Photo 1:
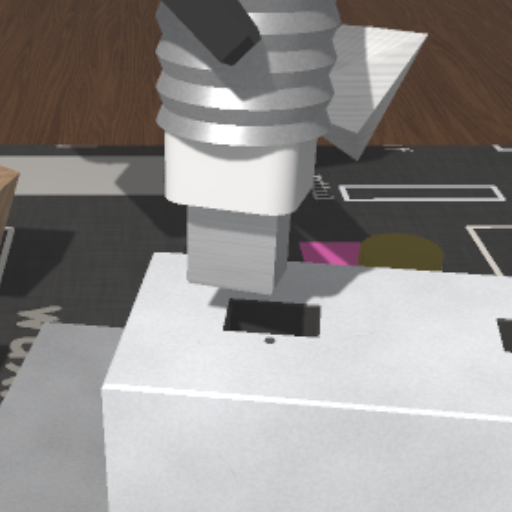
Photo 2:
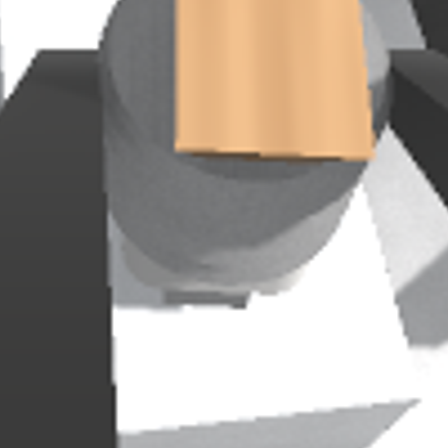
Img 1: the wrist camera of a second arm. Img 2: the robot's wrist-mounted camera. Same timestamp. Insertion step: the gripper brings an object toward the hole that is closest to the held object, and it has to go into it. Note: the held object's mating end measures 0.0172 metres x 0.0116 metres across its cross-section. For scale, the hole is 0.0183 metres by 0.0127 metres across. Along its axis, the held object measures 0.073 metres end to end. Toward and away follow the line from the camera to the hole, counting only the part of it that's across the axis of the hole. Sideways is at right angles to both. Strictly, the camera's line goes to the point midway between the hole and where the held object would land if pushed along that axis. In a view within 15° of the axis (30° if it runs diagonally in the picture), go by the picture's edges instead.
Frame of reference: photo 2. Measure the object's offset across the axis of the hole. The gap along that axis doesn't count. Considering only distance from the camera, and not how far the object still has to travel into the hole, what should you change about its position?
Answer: Move it farther from the camera
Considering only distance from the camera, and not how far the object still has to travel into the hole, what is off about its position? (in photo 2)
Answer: It is too close to the camera
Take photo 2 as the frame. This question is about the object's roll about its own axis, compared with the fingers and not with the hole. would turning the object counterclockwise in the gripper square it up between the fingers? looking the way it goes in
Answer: yes
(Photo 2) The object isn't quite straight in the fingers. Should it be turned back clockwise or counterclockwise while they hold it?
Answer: It should be turned back counterclockwise, 3 degrees.
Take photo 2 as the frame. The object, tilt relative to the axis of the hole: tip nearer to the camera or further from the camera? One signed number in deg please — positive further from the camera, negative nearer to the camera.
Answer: 2
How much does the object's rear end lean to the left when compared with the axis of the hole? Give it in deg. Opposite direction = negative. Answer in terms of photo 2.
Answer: 3
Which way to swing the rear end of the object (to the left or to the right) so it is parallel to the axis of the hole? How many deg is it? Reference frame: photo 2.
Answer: right, 3°
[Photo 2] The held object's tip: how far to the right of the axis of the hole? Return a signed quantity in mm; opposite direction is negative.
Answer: 3.8
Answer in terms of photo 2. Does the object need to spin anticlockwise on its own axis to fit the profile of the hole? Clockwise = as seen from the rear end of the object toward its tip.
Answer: yes
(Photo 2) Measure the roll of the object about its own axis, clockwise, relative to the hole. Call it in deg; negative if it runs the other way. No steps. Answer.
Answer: 10
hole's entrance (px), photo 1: (273, 317)
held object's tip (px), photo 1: (237, 278)
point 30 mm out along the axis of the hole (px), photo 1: (282, 174)
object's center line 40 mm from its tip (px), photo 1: (246, 65)
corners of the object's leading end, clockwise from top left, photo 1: (206, 262), (283, 273), (270, 295), (189, 283)
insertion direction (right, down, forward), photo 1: [-0.02, 0.80, 0.60]
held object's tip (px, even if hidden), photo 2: (203, 248)
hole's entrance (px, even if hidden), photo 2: (186, 221)
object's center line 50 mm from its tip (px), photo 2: (240, 82)
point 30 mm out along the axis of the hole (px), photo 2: (215, 133)
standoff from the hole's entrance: 8.3 mm
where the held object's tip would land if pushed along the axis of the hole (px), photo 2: (195, 269)
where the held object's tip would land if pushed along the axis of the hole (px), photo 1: (235, 315)
